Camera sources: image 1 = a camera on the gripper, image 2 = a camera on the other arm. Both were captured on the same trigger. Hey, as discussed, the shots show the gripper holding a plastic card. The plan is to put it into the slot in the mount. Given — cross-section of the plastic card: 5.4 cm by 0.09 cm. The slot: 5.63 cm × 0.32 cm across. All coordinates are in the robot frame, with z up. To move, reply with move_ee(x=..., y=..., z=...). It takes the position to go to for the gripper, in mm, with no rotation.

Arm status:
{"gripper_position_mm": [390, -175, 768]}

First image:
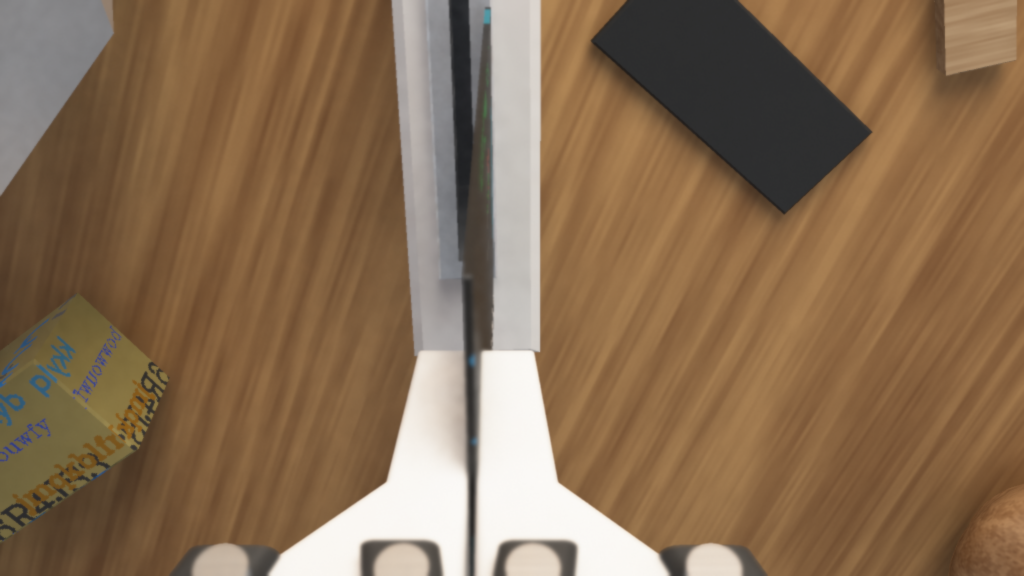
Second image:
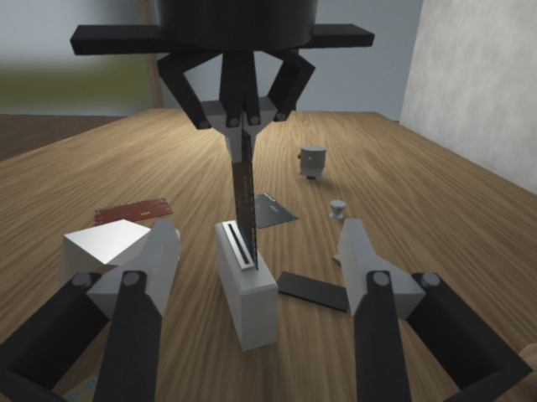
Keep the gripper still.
move_ee(x=390, y=-175, z=768)
